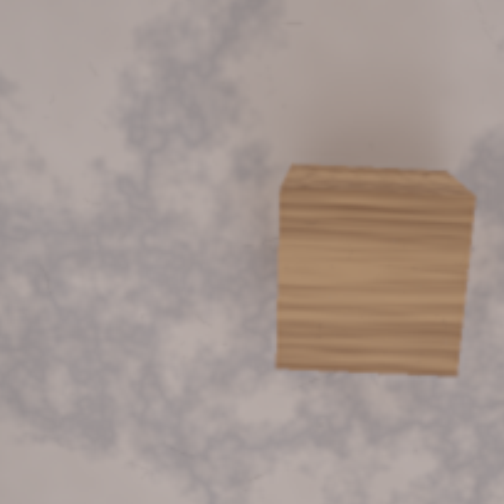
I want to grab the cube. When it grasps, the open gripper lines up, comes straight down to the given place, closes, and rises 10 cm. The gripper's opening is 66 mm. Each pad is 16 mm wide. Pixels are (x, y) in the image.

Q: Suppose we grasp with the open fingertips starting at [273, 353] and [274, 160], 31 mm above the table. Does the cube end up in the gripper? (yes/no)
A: yes
